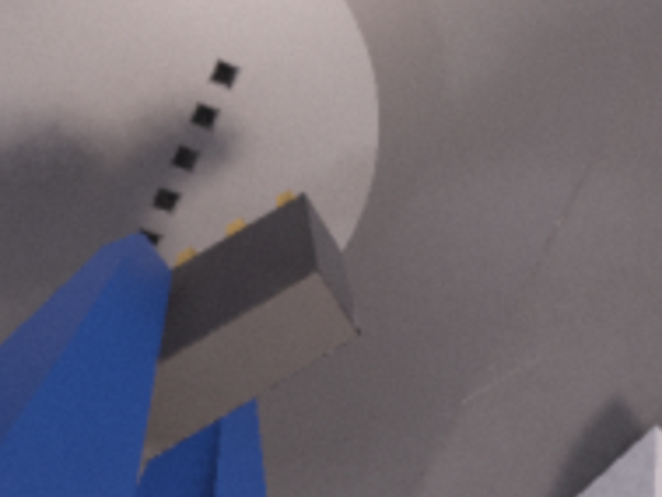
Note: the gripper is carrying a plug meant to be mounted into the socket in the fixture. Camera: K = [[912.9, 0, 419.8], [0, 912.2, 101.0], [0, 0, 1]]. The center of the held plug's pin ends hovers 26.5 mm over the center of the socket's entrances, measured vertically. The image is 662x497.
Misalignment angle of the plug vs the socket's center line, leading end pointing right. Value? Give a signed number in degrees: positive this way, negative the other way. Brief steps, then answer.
Leading end at (189, 256)
30 mm back along its center line: (172, 361)
If it were straight, that would be at (214, 374)
The difference has a component of 38.0 px left
At about 9.37 px/mm, that's 38.0 / 9.37 = 4.1 mm
Its back end leans asin(4.1 / 30) = 8° that way, so its leading end points right
Final answer: 8
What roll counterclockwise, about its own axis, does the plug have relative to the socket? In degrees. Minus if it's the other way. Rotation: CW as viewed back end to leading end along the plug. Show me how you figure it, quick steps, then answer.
Across its leading end, its midline runs from (83, 318) to (294, 195)
Matched to the socket, that would run from (140, 359) to (239, 150)
So it's rolled about 35° clockwise
Final answer: -35
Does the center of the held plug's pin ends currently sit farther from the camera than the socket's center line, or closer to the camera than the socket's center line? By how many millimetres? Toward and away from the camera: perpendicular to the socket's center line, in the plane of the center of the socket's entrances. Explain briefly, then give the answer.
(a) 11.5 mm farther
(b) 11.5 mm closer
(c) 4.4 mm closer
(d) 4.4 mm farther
Leading end at (189, 256), socket at (185, 159)
Gap along the axis ≈ 26.5 mm
Pushed straight in, it lands at (174, 187)
Its miss has a component of 24.1 px farther from the camera
Scale that way ≈ 5.52 px/mm
Offset = 24.1 / 5.52 = 4.4 mm
Final answer: d
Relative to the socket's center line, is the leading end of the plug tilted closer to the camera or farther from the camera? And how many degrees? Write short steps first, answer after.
Leading end at (189, 256)
30 mm back along its center line: (172, 361)
If it were straight, that would be at (214, 374)
The difference has a component of 22.5 px closer to the camera
At about 7.66 px/mm, that's 22.5 / 7.66 = 2.9 mm
Its back end leans asin(2.9 / 30) = 6° that way, so its leading end points farther from the camera
Final answer: 6° farther
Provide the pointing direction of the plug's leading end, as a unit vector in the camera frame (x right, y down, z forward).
[-0.18, -0.22, 0.96]
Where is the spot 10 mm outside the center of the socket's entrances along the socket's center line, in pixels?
(191, 181)
